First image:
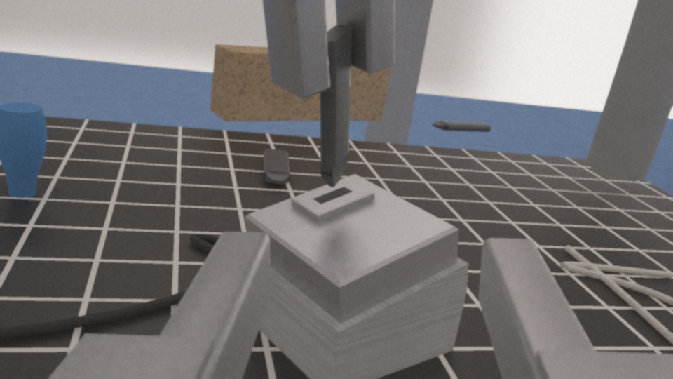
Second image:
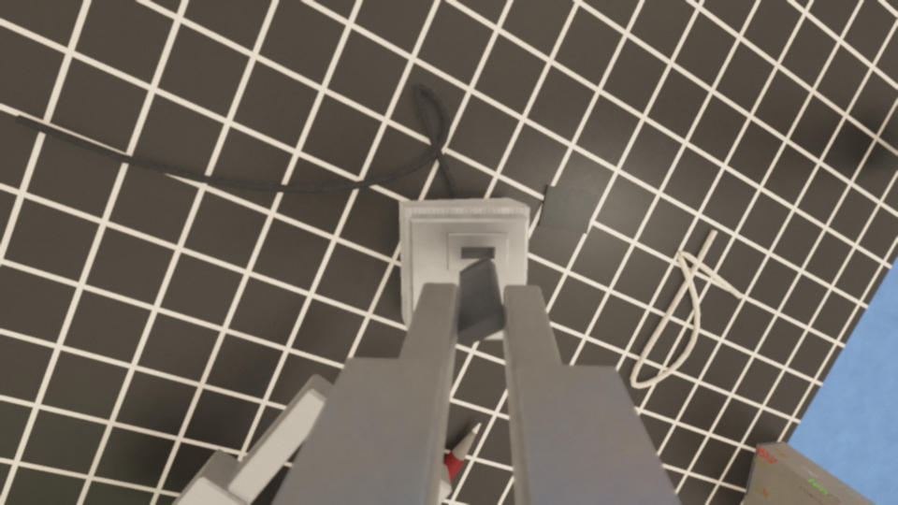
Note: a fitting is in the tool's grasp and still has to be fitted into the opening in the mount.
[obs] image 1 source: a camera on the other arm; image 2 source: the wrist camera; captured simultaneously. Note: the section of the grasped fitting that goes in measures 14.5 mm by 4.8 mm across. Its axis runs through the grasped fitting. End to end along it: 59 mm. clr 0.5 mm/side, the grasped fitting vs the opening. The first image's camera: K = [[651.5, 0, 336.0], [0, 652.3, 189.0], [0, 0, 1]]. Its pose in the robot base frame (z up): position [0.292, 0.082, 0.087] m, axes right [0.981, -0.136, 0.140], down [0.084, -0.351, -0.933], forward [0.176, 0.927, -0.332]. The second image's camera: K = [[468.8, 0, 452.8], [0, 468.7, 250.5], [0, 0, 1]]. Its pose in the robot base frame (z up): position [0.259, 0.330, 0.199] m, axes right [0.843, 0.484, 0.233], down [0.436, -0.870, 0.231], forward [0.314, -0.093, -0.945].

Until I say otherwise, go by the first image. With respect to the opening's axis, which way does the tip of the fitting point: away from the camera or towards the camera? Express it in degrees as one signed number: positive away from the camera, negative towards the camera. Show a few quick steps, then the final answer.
If it were straight, the fitting would be seen about 63° from end-on
It's seen about 57° from end-on
Its back end leans 63 - 57 = 6° towards the camera, so its tip points away from the camera
Answer: 6
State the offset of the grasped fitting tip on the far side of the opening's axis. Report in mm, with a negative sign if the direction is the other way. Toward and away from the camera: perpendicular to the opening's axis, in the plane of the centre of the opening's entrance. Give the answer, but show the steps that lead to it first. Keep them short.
The first image: tip at [334, 182], opening at [332, 195]
The second image: tip at [476, 263], opening at [478, 252]
Let g be the gap along the axis, d the offset away from the first image's camera, and s the offset to the right in the first image
s ≈ 1.0 mm
In the first image it looks 4.6 mm out along the axis: 0.88 g + 0.47 d = 4.6
In the second image it looks -1.7 mm across the axis (right is positive): 0.77 d + 0.64 s = -1.7
Solving: g = 6.9 mm, d = -3.0 mm
Answer: -3.0
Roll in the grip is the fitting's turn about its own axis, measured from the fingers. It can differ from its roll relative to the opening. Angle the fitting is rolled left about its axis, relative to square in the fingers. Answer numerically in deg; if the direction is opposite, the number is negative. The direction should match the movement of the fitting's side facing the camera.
-29
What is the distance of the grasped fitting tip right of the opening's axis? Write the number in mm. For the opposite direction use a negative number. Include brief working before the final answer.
Tip at [334, 182], opening at [332, 195]
Gap along the axis ≈ 6.8 mm
Pushed straight in, it lands at [335, 198]
Its miss has a component of 2.5 px right
Scale that way ≈ 2.6 px/mm
Offset = 2.5 / 2.6 = 1.0 mm
Answer: 1.0
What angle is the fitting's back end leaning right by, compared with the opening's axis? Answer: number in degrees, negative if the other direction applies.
2
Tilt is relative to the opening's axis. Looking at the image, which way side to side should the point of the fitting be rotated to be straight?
Right
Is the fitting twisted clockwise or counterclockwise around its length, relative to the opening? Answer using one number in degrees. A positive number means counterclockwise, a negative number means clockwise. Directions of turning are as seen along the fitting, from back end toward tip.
29
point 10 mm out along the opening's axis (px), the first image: [331, 171]
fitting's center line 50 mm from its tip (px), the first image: [335, 58]
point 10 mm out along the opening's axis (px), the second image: [479, 258]
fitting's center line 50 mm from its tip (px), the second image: [480, 317]
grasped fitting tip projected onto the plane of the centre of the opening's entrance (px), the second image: [475, 259]
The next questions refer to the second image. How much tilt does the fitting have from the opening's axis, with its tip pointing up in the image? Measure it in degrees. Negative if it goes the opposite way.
7
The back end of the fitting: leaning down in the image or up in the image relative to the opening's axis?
down
